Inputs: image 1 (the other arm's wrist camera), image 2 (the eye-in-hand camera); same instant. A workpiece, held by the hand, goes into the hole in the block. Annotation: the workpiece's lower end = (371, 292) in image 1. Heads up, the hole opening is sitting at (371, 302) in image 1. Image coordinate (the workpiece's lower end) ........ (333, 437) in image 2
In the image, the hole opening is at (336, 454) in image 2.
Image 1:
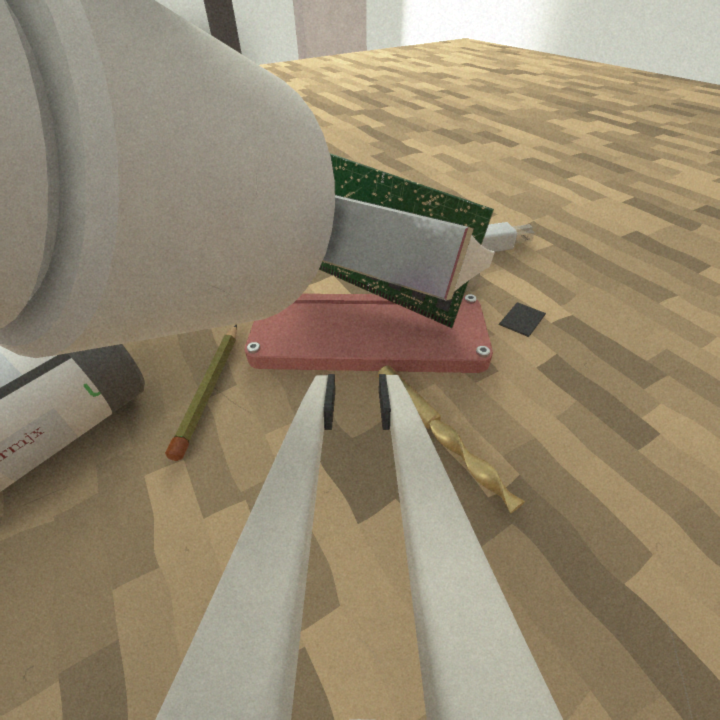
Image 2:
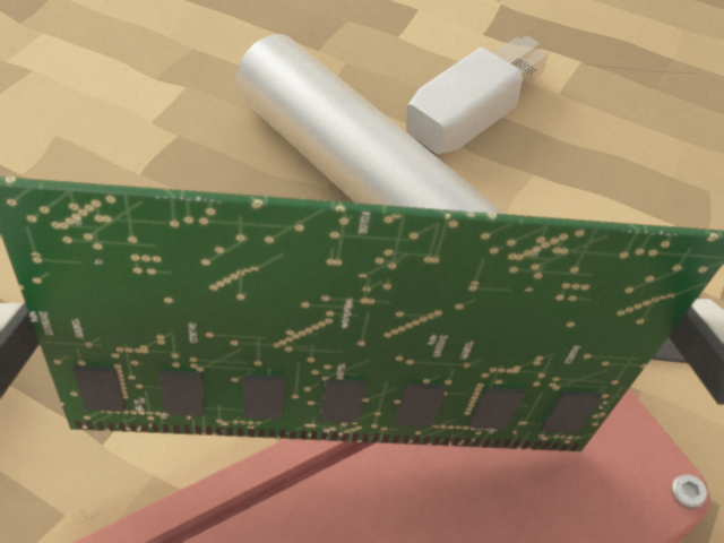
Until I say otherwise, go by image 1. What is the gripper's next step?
Swing the workpiece's back end 7 degrees to the left, pivoting on its lower end. Turn it 28 degrees anticlockwise, as seen from its back end. Then push it straight in.
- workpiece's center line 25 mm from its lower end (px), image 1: (376, 253)
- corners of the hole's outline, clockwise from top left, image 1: (286, 299), (458, 301), (459, 305), (285, 303)
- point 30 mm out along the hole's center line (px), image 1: (371, 256)
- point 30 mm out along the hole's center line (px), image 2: (332, 383)
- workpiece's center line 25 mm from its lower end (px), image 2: (347, 371)
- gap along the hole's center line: 6.8 mm
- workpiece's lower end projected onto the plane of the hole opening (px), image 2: (334, 452)
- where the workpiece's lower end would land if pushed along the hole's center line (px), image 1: (371, 301)
